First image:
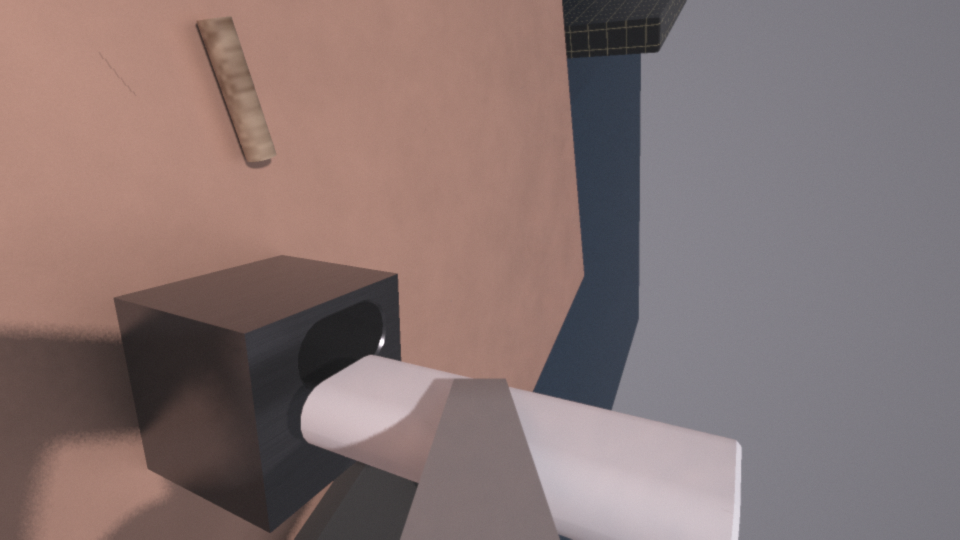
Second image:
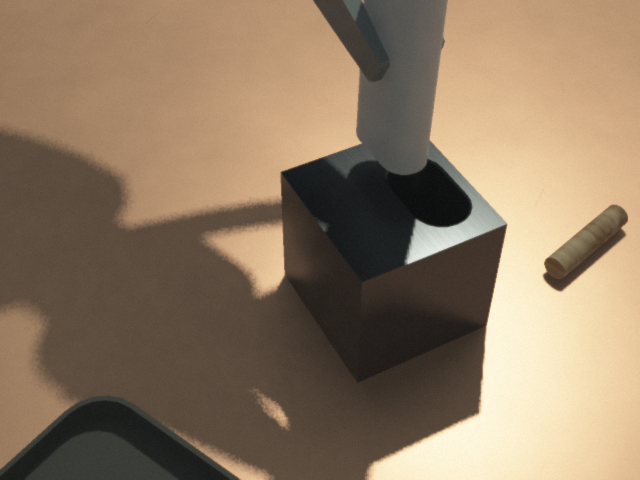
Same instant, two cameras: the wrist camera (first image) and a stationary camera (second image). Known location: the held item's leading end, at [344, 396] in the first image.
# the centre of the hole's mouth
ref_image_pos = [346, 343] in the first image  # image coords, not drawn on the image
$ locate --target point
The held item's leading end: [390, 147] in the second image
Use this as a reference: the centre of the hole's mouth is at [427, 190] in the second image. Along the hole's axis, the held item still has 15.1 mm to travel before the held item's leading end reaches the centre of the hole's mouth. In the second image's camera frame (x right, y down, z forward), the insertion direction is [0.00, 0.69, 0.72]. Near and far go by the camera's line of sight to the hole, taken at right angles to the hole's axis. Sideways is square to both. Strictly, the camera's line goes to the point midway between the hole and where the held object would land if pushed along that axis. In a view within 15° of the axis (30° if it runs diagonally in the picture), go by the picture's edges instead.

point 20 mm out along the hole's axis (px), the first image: [388, 354]
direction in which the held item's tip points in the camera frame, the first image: [-0.88, -0.11, 0.45]
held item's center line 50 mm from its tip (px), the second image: [399, 54]
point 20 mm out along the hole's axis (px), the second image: [431, 157]
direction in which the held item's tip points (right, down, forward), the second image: [-0.02, 0.70, 0.71]
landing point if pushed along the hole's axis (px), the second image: [389, 172]
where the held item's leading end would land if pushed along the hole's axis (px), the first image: [312, 386]
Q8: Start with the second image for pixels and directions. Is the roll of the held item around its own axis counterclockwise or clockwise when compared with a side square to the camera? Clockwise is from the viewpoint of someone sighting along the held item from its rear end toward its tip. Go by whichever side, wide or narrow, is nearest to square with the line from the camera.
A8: counterclockwise
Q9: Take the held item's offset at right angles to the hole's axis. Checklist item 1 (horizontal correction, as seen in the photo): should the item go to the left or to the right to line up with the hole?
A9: Right
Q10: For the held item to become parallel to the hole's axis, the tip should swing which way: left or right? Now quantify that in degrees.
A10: right, 1 deg
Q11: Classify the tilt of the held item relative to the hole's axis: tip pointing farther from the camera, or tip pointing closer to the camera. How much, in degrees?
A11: closer, 1 deg
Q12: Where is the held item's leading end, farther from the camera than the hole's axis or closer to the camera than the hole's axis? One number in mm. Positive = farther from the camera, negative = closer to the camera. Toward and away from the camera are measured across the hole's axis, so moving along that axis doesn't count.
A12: 9.9
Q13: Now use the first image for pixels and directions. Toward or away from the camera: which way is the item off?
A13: Toward the camera
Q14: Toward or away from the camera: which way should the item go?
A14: Away from the camera
